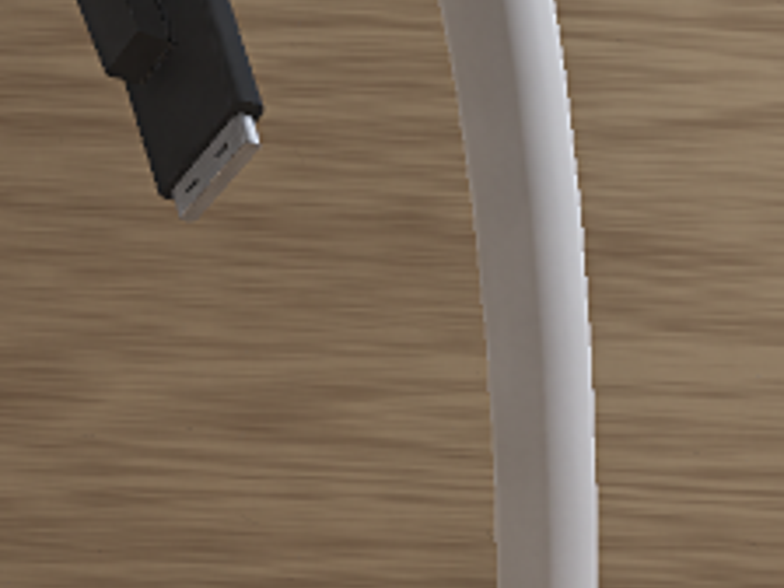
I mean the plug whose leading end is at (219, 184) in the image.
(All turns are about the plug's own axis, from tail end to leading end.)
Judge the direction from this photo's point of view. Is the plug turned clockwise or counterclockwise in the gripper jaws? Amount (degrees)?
counterclockwise, 5°

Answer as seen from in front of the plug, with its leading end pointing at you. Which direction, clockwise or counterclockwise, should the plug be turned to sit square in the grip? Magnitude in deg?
clockwise, 5°

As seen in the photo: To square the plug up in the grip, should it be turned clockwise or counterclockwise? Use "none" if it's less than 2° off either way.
clockwise

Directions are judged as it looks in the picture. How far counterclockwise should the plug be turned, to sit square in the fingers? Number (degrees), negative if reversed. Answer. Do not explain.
-5
